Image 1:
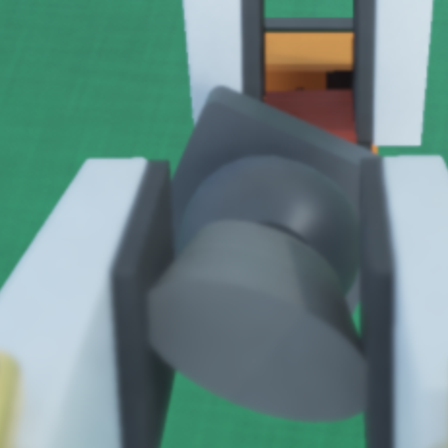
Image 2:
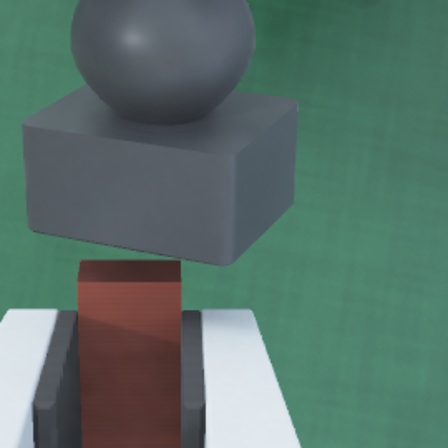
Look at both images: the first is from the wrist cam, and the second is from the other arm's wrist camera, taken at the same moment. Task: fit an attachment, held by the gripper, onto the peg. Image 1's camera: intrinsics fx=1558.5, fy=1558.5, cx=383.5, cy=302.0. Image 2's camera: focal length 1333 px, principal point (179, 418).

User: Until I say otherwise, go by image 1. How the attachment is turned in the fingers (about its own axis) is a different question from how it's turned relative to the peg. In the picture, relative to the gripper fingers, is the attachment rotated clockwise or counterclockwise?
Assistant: It's rotated clockwise.
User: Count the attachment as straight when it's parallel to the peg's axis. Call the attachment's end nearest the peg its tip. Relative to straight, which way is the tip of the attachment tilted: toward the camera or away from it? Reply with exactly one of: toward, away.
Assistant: away
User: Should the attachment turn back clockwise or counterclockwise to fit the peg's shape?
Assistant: counterclockwise
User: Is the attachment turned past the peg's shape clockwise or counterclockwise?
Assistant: clockwise
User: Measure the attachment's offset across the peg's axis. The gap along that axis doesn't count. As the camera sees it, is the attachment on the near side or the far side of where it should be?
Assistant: the far side
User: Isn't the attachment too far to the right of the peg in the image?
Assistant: No
